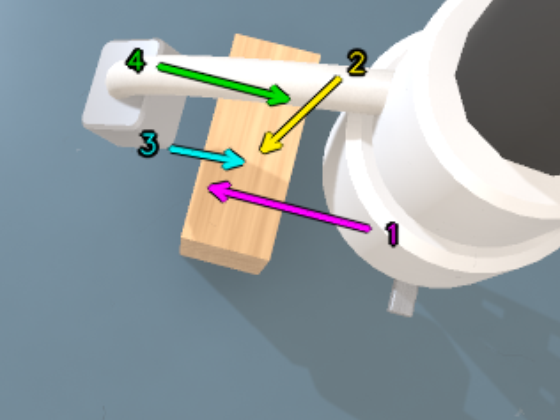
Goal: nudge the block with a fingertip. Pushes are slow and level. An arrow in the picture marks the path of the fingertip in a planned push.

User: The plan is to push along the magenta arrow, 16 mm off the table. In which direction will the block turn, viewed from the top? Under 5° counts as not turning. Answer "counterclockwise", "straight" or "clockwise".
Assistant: clockwise
